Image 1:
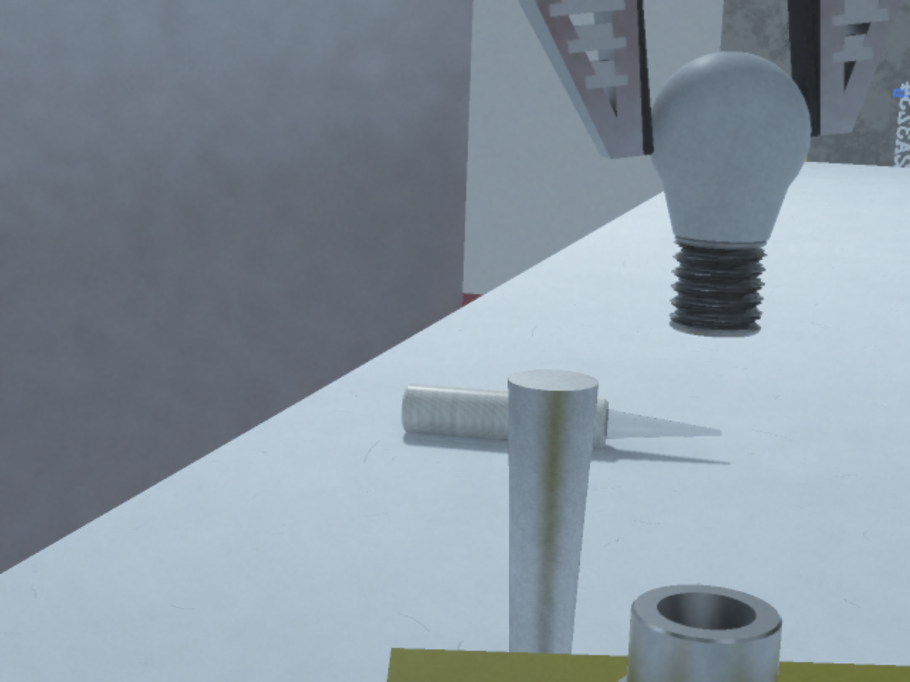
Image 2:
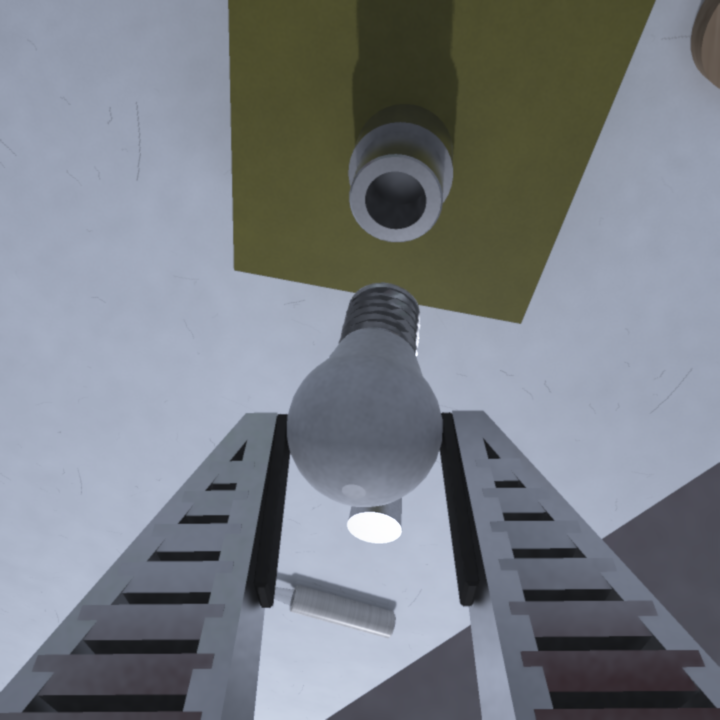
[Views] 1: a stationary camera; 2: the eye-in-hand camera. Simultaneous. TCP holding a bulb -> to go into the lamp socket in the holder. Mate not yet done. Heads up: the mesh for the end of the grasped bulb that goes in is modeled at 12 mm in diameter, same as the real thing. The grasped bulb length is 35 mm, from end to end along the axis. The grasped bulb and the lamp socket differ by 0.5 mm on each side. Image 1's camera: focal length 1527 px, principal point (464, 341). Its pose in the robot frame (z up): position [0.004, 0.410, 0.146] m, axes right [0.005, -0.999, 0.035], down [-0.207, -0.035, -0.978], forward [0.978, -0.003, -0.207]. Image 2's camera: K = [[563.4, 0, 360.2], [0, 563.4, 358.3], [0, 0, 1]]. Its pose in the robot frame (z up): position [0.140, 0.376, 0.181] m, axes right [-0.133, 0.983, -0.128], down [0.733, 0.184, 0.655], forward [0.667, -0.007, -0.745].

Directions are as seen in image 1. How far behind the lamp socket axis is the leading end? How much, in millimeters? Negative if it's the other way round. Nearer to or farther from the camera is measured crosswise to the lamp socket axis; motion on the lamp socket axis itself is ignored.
0
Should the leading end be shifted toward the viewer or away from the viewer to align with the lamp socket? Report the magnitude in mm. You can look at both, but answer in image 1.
0 mm
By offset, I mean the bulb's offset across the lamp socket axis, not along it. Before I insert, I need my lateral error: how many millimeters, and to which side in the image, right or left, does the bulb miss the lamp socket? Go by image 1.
2 mm, left
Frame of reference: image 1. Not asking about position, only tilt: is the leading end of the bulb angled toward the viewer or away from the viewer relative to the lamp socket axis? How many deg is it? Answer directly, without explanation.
Toward, 1°
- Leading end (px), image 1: (714, 329)
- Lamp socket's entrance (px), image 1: (706, 610)
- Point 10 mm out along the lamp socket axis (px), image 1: (711, 538)
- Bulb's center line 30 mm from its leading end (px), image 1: (731, 91)
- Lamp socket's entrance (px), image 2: (395, 201)
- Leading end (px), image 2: (384, 311)
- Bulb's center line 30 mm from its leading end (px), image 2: (359, 459)
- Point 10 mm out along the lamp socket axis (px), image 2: (391, 224)
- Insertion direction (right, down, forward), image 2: [0.13, -0.65, 0.74]
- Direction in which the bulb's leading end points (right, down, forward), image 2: [0.13, -0.67, 0.73]
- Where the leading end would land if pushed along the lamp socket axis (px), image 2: (401, 205)
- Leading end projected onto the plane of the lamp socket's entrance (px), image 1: (694, 608)
